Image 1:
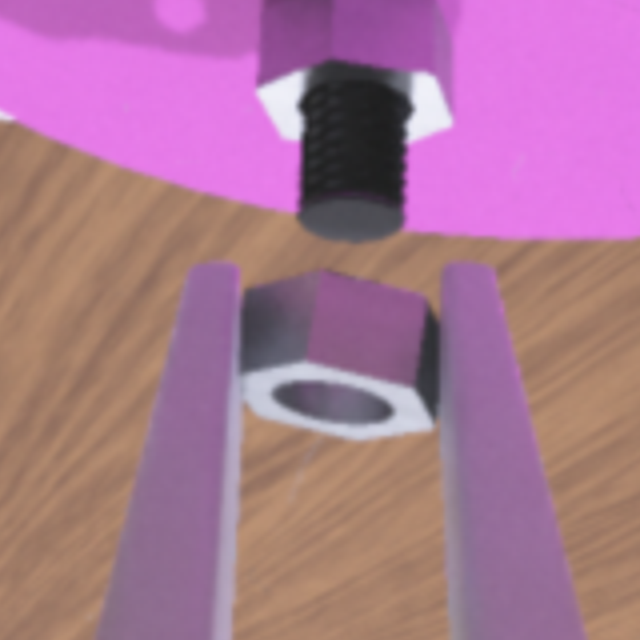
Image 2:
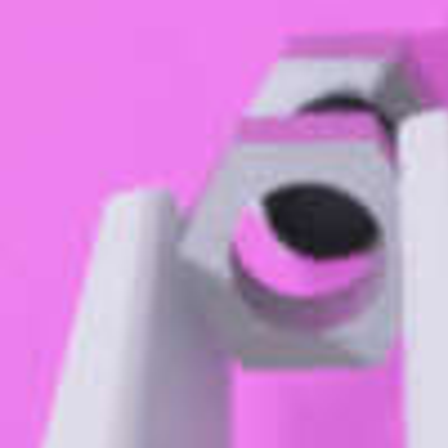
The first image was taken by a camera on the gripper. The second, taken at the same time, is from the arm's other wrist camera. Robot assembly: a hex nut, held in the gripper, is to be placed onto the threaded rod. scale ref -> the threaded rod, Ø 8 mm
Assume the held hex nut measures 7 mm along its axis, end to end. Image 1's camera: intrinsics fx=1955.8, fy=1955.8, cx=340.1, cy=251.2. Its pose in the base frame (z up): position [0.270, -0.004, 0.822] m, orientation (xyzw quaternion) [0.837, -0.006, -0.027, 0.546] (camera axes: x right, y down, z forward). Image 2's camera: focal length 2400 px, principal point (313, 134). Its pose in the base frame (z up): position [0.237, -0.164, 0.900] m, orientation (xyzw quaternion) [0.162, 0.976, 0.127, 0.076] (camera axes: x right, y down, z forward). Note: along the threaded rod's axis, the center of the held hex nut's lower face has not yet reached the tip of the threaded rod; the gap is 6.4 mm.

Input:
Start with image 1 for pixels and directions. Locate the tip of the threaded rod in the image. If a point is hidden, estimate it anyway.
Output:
(351, 222)
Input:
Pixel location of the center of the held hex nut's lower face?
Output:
(348, 310)
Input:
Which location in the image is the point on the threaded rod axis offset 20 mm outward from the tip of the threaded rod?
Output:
(340, 498)
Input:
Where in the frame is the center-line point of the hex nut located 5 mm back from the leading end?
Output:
(337, 378)
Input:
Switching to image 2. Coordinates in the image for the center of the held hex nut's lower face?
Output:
(308, 223)
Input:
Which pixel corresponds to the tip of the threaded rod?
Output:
(324, 203)
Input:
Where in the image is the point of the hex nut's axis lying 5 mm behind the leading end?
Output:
(308, 248)
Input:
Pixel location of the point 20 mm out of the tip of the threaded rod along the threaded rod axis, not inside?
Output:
(284, 319)
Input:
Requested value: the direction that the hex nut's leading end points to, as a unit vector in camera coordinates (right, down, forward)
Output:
[0.00, -0.24, 0.97]
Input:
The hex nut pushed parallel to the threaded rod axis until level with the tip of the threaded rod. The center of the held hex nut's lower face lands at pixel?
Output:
(319, 190)
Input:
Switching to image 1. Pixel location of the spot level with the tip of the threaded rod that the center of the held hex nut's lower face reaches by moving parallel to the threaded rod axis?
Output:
(351, 226)
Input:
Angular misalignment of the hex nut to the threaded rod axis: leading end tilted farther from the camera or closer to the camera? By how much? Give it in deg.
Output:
0°
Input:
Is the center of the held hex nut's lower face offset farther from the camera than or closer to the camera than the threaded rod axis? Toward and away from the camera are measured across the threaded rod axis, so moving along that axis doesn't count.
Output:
Farther
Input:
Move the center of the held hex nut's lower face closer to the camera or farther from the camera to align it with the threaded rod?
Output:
Closer
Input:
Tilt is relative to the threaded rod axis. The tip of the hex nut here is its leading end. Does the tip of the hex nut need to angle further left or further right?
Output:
Further left
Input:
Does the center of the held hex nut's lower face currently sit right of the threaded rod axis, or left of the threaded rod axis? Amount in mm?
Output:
0 mm
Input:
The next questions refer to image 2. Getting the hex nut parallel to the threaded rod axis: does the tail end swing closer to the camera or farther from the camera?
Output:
Farther
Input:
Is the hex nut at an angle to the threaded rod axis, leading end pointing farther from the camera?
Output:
Yes
